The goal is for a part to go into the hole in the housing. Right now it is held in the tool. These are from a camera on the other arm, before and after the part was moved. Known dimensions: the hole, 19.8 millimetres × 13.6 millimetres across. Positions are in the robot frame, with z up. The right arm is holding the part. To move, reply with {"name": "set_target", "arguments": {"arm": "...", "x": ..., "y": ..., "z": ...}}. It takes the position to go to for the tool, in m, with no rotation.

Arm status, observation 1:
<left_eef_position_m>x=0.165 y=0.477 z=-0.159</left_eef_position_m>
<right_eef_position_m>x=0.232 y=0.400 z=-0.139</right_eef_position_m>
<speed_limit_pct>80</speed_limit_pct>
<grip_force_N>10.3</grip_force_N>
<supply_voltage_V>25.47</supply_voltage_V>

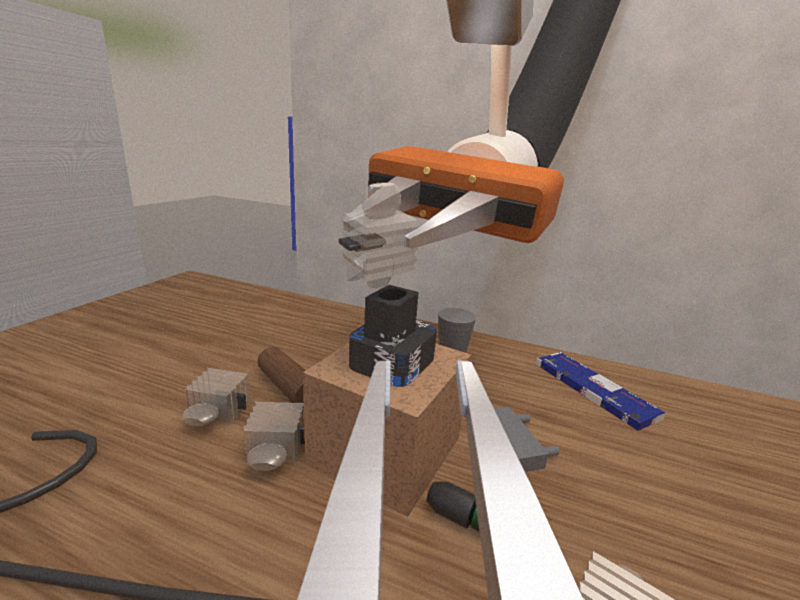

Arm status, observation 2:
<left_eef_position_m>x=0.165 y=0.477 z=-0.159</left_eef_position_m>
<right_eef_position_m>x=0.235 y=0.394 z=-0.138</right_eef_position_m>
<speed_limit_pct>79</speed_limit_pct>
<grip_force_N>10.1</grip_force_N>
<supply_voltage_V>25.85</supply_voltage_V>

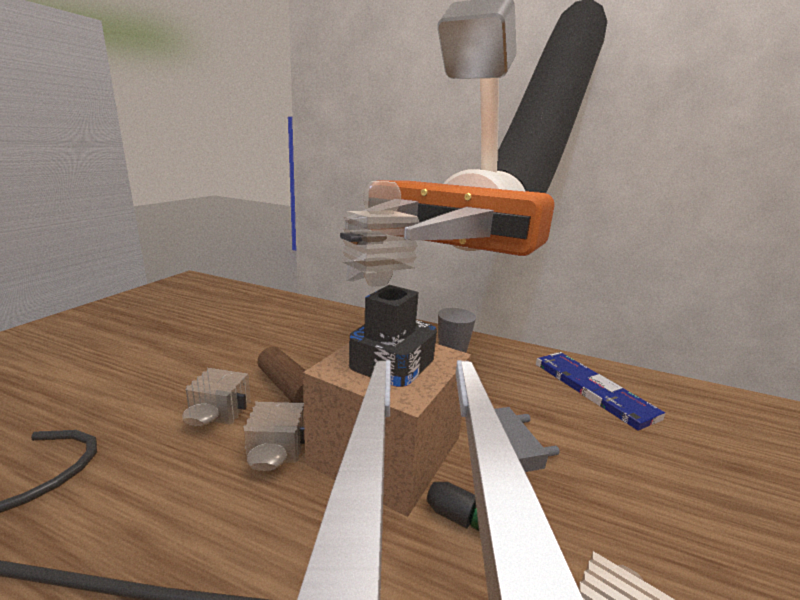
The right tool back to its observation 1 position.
{"name": "set_target", "arguments": {"arm": "right", "x": 0.232, "y": 0.400, "z": -0.139}}
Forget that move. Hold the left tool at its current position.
{"name": "set_target", "arguments": {"arm": "left", "x": 0.165, "y": 0.477, "z": -0.159}}
